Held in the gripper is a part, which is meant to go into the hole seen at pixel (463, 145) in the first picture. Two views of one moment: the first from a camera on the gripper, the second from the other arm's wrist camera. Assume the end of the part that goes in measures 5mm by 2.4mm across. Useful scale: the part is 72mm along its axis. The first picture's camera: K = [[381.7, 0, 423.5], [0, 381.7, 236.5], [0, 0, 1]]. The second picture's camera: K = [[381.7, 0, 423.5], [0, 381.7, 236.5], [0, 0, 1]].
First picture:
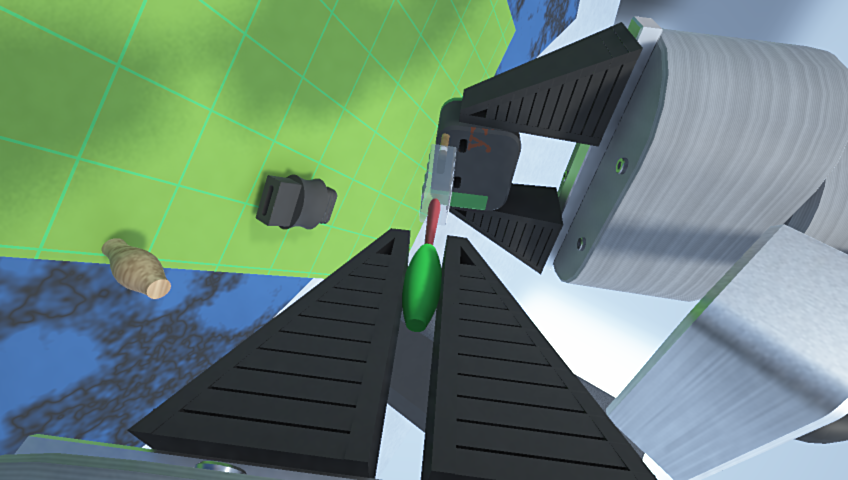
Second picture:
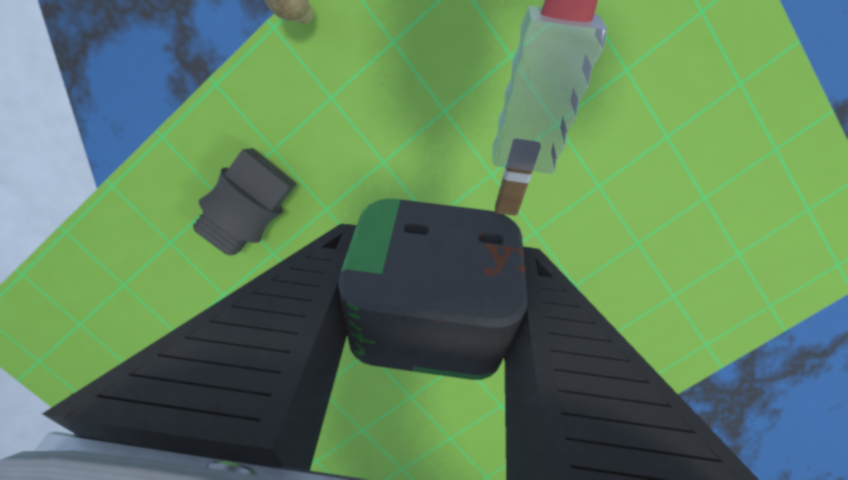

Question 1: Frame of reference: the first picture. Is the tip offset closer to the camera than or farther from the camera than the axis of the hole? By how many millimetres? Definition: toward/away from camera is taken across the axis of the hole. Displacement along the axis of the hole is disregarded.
Closer, 3.0 mm
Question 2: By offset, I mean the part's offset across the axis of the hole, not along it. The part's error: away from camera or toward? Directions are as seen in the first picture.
Toward the camera.
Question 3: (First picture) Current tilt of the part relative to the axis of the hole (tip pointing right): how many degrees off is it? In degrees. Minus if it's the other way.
+1
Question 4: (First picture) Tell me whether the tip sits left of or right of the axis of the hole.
Left
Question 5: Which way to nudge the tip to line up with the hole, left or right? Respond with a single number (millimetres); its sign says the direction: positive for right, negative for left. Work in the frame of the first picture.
+6.2
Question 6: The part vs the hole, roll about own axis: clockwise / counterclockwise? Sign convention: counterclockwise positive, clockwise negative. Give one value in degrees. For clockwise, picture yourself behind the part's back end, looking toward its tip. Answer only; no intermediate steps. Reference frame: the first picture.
0
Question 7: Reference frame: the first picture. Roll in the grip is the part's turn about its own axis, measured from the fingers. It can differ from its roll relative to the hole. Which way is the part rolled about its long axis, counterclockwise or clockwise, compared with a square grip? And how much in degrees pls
0 degrees
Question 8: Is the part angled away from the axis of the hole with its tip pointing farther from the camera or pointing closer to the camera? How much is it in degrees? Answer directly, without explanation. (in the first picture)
Farther, 1 degree
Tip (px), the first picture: (445, 140)
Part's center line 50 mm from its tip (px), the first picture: (428, 245)
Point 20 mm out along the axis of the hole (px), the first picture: (461, 180)
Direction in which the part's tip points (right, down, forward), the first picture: [0.12, -0.68, 0.72]
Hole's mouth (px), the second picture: (491, 238)
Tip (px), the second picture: (505, 210)
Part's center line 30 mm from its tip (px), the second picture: (551, 64)
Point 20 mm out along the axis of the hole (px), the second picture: (514, 155)
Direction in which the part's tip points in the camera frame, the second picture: [-0.08, 0.70, 0.71]
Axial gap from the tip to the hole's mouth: 2.3 mm
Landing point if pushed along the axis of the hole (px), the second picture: (503, 218)
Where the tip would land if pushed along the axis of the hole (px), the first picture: (445, 136)
